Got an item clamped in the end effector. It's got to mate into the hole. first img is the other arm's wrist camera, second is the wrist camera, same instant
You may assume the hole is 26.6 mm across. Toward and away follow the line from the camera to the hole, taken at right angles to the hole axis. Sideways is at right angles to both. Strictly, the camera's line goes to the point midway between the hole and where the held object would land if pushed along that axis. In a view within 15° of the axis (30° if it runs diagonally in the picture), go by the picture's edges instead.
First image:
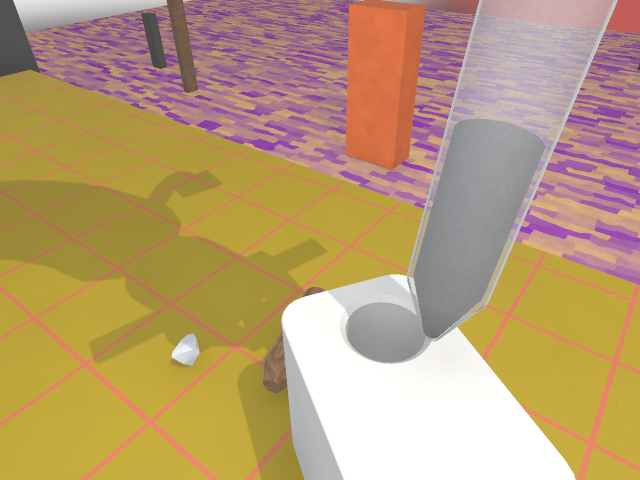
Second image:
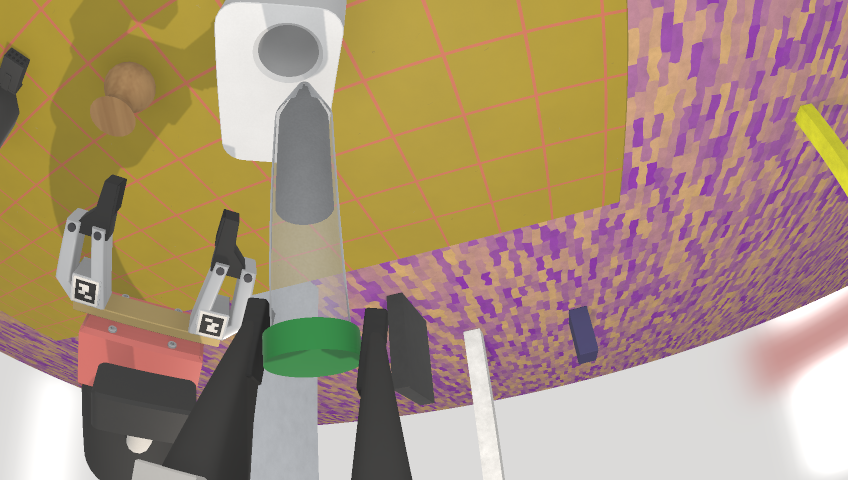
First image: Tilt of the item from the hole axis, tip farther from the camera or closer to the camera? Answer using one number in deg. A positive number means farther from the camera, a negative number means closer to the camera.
-1.5
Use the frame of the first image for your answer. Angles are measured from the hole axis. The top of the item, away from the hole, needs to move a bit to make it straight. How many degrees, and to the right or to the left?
5.4° to the left
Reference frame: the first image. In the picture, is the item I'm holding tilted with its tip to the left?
Yes
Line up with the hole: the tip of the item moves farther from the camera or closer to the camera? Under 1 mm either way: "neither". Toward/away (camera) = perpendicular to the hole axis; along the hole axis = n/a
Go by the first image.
Farther
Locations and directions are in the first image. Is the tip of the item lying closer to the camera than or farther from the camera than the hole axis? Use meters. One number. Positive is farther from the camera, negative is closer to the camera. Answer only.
-0.0051
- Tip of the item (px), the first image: (430, 334)
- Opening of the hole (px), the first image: (385, 326)
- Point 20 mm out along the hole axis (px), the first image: (390, 281)
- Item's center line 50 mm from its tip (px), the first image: (477, 196)
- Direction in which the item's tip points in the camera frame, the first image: [-0.08, 0.80, 0.60]
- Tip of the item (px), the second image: (304, 86)
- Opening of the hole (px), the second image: (287, 54)
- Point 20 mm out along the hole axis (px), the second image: (280, 80)
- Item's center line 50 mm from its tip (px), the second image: (304, 172)
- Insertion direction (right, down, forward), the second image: [-0.08, -0.82, 0.57]
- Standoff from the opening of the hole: 0.0057 m
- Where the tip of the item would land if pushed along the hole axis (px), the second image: (305, 79)
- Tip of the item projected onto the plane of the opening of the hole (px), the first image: (428, 346)
